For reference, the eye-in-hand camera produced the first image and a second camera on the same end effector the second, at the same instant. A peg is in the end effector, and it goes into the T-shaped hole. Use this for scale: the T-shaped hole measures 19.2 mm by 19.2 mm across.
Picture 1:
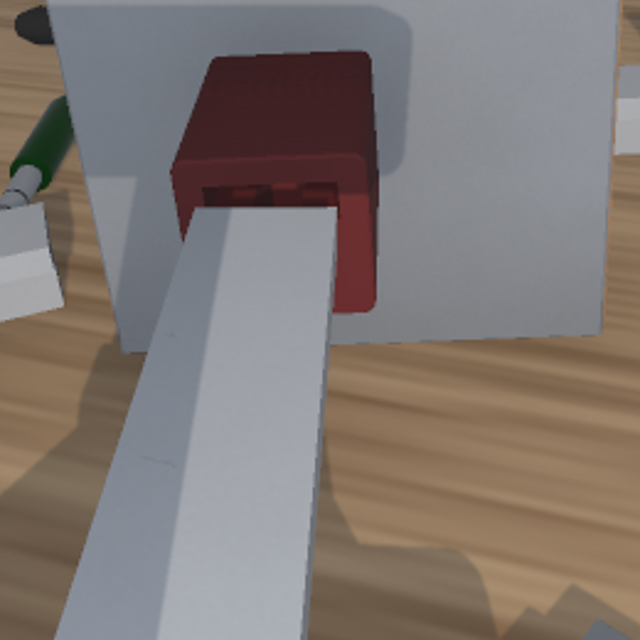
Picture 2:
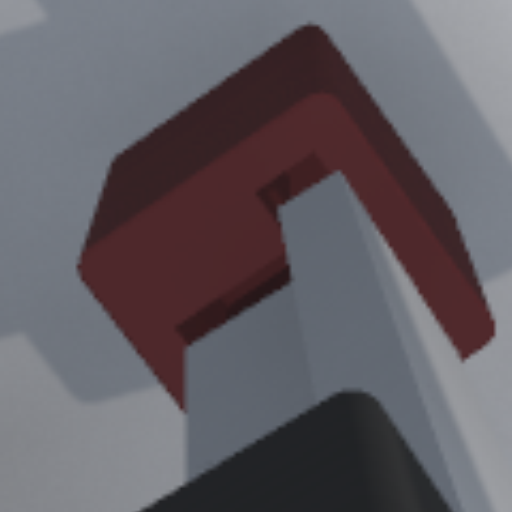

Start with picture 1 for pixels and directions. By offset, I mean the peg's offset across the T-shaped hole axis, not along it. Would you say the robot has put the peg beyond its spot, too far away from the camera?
No

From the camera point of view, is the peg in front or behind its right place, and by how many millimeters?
In front, 1.4 mm

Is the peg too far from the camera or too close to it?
Too close to the camera, by 1.4 mm.

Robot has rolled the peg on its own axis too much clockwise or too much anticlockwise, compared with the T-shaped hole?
clockwise

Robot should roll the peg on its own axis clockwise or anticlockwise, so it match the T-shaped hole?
anticlockwise

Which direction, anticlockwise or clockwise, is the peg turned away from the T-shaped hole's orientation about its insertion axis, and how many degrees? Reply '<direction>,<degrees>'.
clockwise,2.8

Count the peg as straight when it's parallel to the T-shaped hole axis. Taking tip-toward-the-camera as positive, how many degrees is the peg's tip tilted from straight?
-2.5 degrees

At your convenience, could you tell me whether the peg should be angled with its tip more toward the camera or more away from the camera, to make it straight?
Toward
